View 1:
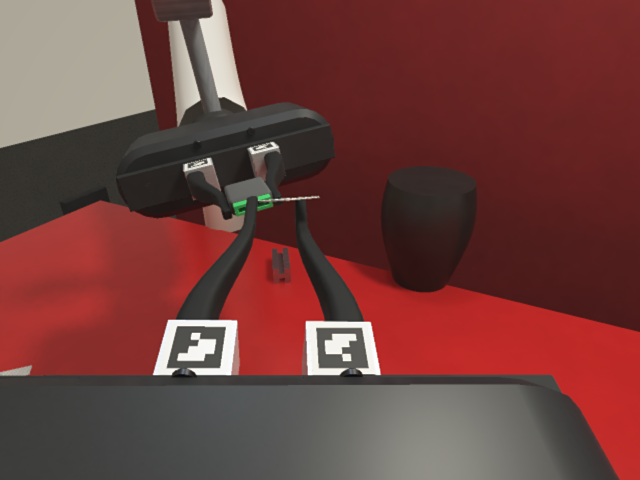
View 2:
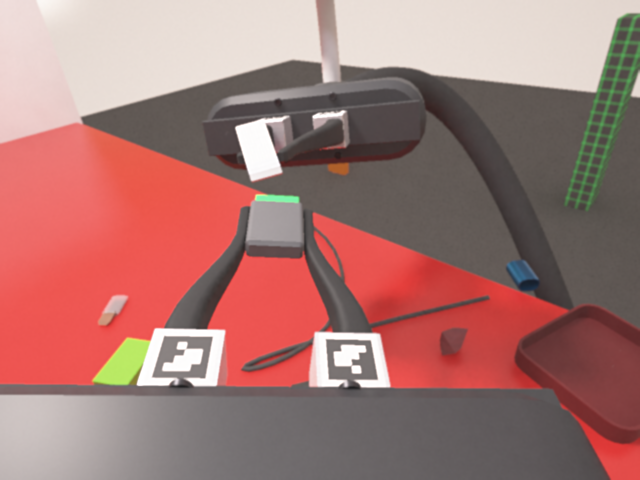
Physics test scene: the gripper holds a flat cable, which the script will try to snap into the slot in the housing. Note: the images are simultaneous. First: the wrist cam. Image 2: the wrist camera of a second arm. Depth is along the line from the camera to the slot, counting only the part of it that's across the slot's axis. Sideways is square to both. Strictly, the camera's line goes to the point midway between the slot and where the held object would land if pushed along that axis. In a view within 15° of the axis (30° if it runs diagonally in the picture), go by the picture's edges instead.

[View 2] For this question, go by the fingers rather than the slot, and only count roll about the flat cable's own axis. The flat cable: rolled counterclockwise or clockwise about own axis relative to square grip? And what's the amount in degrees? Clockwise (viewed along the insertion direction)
Counterclockwise, 8 deg
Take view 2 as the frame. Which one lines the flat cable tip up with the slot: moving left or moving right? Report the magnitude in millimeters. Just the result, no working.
Right, 5 mm
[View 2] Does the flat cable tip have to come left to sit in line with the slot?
No
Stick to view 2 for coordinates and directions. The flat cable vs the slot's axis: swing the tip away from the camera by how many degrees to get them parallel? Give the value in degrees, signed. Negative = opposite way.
-14
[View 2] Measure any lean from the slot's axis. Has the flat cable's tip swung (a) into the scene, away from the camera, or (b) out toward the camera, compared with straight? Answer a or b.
a
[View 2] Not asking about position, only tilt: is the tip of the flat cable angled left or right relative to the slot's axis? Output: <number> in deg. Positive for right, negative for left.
+16
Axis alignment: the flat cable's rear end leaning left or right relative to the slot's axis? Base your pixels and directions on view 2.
Left
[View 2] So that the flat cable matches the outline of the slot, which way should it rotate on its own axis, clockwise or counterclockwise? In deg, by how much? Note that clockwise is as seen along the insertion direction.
Counterclockwise, 13 deg
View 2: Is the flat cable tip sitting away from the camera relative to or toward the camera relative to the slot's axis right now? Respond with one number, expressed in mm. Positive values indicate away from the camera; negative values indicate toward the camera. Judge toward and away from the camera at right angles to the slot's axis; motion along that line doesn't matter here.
-4
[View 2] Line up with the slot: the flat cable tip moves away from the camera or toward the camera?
Away
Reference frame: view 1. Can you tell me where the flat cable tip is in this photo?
(265, 201)
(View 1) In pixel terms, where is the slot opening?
(253, 206)
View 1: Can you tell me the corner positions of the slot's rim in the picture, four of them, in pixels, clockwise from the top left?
(238, 209), (268, 200), (269, 204), (239, 212)
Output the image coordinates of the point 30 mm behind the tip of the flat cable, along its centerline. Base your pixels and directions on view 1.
(296, 198)
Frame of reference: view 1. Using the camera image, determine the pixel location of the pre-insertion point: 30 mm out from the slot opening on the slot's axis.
(265, 230)
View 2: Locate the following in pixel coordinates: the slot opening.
(277, 200)
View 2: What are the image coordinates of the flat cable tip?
(267, 177)
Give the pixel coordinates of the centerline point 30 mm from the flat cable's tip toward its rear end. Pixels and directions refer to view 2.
(251, 130)
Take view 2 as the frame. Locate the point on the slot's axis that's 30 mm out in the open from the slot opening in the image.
(279, 164)
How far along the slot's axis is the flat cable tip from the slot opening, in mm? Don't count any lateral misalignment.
10 mm
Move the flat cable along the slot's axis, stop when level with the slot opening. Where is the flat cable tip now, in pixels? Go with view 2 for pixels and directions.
(265, 190)
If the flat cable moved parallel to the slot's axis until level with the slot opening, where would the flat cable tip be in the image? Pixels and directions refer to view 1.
(261, 194)
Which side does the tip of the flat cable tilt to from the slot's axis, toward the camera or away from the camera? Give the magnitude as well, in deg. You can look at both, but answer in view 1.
Away, 11 deg
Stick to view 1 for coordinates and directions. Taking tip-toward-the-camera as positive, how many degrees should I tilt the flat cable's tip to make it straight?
11 degrees
